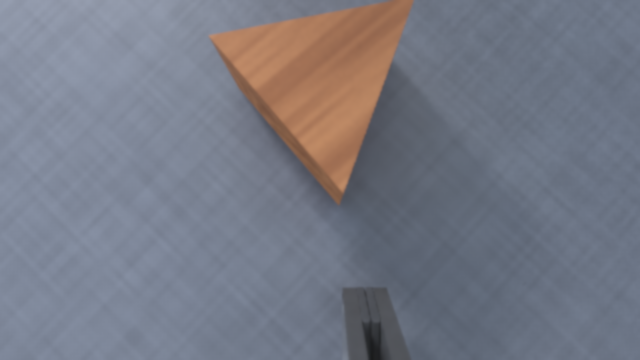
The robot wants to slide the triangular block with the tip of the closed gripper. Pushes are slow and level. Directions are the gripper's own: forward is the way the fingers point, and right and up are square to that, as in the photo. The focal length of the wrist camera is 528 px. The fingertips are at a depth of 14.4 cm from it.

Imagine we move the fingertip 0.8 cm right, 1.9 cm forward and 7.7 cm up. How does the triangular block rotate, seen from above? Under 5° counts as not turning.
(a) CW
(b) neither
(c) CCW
c

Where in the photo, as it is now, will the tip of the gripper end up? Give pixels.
[390, 37]
